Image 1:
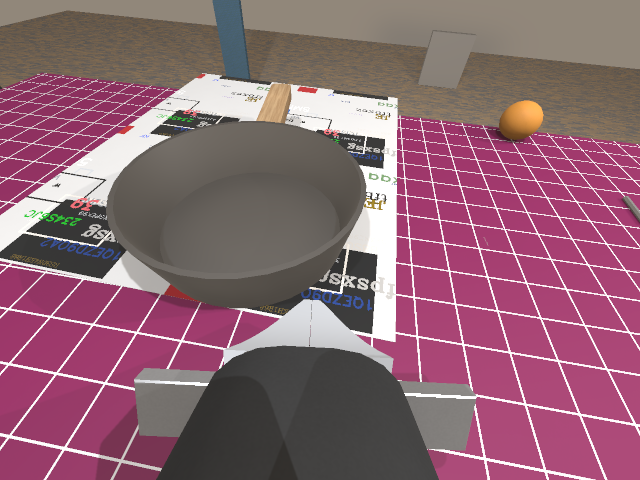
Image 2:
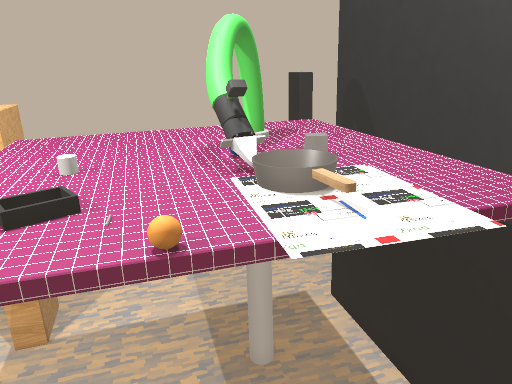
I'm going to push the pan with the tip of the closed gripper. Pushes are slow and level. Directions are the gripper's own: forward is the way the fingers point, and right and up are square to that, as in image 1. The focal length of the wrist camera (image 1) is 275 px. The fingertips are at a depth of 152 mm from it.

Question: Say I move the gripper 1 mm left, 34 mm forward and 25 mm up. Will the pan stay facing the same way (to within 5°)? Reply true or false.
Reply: false
